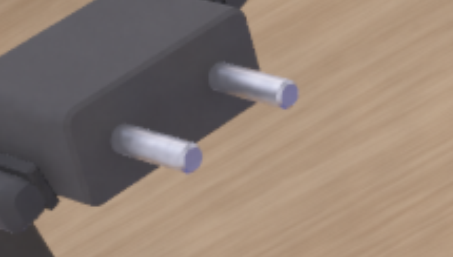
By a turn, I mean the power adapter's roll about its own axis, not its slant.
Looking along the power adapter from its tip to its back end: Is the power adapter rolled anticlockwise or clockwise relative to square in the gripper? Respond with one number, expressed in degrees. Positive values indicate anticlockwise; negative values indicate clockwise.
-15

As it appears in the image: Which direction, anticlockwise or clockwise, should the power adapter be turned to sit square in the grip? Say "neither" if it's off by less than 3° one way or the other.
anticlockwise

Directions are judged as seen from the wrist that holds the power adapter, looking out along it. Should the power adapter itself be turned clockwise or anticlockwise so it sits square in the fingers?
clockwise
